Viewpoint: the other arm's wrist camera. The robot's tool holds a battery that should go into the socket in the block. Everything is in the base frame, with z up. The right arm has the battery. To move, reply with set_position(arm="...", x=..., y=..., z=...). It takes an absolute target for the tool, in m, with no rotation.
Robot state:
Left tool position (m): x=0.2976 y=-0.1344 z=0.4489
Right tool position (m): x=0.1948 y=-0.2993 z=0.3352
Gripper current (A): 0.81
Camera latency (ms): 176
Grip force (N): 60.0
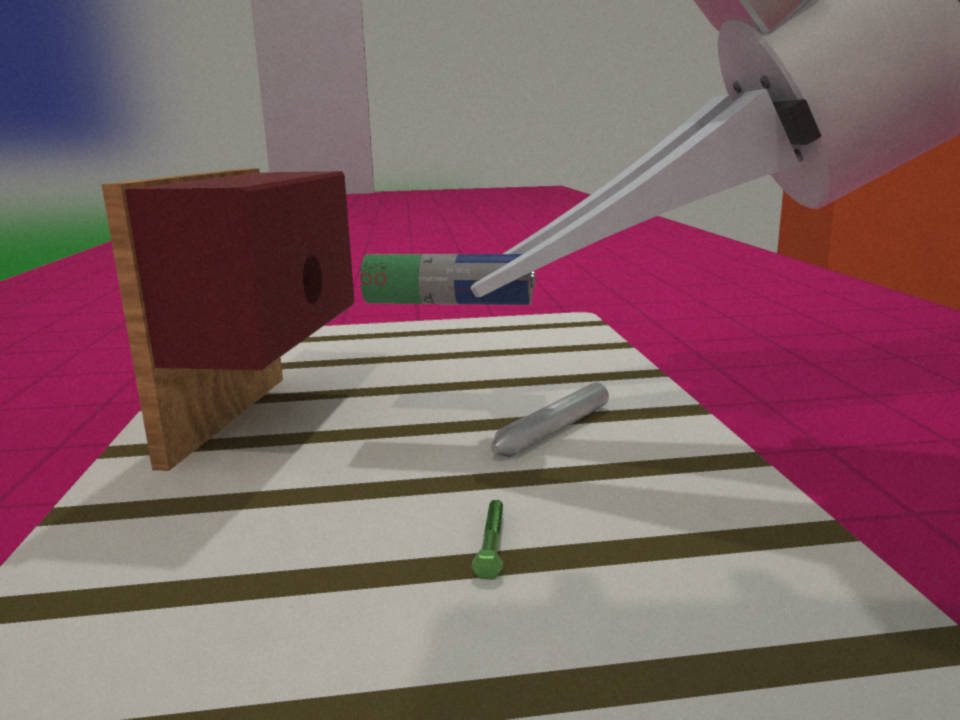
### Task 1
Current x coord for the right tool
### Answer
0.1948 m
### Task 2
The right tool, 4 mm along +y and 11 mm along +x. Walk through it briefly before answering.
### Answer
Now at x=0.1948 y=-0.2993 z=0.3352
Move by x=0.0110 y=0.0040 z=0.0000
x: 0.1948 + 0.0110 = 0.2058
y: -0.2993 + 0.0040 = -0.2953
z: 0.3352 + 0.0000 = 0.3352
Answer: set_position(arm="right", x=0.2058, y=-0.2953, z=0.3352)
